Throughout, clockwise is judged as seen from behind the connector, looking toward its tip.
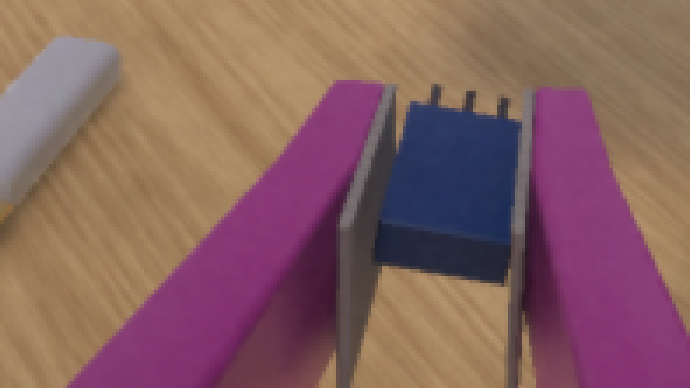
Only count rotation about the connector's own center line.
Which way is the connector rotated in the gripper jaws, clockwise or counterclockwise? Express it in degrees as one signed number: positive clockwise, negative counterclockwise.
9
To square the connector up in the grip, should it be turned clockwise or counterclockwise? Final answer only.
Counterclockwise
